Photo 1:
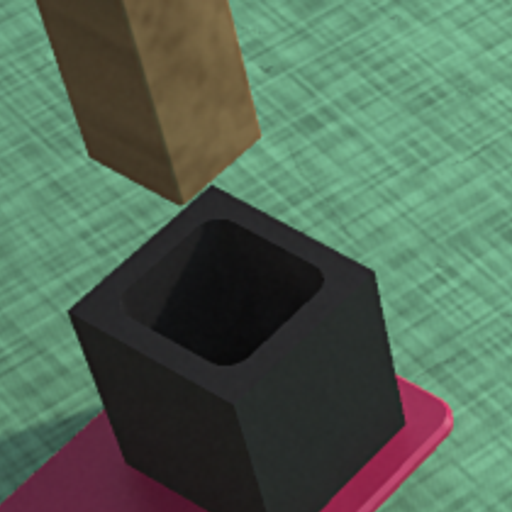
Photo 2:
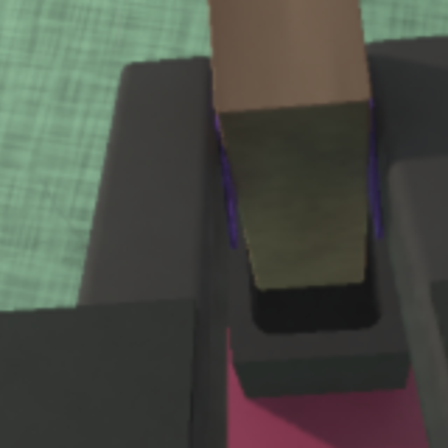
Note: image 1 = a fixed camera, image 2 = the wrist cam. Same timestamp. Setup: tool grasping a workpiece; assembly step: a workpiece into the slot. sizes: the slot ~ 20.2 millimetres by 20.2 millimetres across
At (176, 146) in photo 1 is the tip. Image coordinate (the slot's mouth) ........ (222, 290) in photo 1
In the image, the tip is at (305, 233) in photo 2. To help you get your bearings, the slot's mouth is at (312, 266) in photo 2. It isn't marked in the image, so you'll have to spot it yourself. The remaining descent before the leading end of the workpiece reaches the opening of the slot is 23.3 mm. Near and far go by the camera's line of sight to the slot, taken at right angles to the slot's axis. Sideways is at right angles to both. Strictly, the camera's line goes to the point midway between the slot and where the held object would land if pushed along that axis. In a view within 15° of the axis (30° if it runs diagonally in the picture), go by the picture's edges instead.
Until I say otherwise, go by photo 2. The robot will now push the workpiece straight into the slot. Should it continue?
Yes. It's lined up and straight, so slide it straight in.
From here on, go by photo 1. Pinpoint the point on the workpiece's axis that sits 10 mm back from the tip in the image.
(156, 81)
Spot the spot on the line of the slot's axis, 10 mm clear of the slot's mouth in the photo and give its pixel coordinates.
(206, 234)
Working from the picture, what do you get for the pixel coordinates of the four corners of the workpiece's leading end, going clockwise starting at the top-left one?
(86, 157), (170, 86), (264, 135), (181, 208)
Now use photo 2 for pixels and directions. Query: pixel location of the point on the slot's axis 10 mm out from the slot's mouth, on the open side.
(311, 248)
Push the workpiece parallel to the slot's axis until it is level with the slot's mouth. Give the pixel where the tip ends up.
(309, 276)
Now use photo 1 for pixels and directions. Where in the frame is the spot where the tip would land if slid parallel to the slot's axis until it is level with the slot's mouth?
(216, 282)
